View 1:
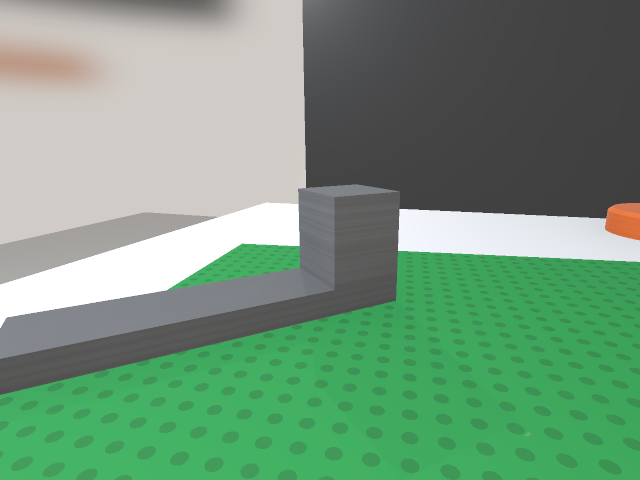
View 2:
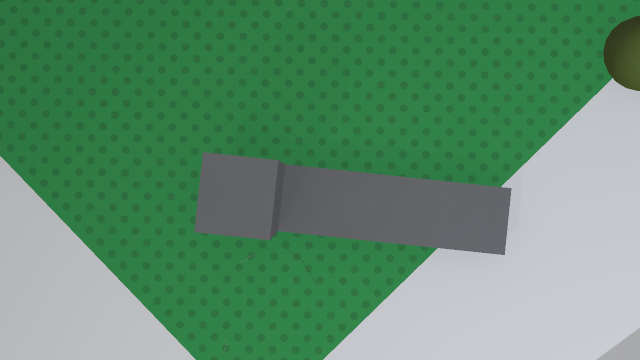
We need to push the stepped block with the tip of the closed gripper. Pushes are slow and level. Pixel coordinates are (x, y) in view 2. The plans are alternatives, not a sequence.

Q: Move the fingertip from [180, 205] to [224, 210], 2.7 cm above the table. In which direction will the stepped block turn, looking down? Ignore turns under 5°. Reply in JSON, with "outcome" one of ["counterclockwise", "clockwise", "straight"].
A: {"outcome": "straight"}

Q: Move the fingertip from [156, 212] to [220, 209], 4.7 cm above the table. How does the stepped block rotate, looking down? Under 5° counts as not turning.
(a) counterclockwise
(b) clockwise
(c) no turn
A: c

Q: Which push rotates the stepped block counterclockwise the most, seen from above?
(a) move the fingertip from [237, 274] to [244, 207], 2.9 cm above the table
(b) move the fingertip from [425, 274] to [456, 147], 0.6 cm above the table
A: (b)
